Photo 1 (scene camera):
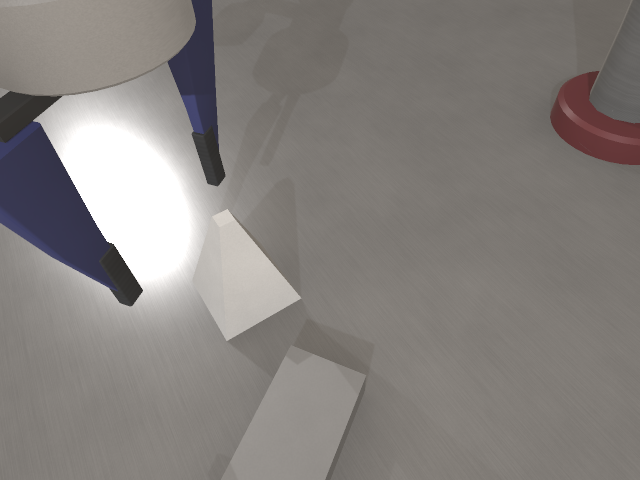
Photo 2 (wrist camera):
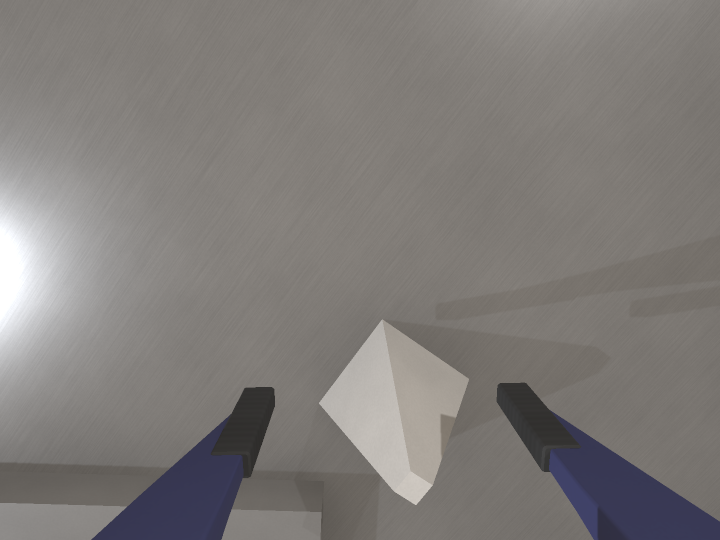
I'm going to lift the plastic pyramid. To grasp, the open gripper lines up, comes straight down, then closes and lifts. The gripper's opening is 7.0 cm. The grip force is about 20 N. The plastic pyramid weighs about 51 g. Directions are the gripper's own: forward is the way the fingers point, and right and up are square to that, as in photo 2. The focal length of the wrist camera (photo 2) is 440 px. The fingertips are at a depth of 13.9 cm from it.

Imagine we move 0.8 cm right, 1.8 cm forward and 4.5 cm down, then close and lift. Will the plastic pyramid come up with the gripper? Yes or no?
No
